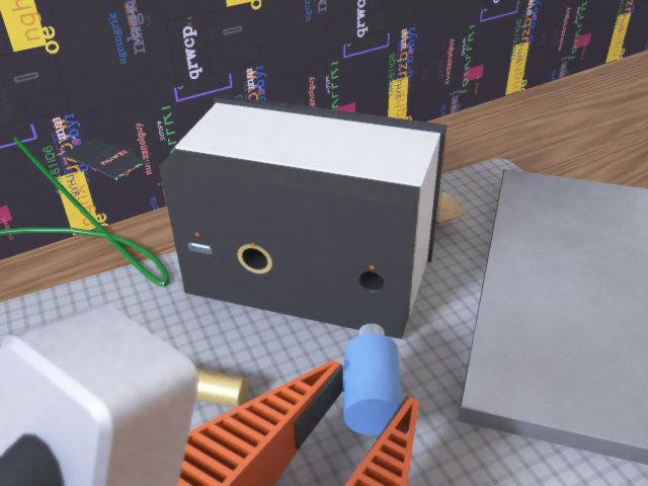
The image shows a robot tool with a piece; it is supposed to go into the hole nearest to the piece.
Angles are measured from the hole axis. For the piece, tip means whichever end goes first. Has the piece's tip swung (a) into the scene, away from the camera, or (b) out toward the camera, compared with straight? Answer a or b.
a
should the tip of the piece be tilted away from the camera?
no
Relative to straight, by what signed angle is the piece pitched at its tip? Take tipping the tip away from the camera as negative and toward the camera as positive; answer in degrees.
-4°
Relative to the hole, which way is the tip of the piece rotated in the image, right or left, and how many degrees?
Left, 15 degrees
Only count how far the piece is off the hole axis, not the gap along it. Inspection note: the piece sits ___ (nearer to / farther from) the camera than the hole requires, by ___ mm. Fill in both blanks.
Farther from, 4 mm
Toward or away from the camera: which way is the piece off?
Away from the camera
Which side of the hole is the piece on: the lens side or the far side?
the far side
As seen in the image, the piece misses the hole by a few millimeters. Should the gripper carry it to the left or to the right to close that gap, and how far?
To the left, 8 mm
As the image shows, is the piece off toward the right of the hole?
Yes
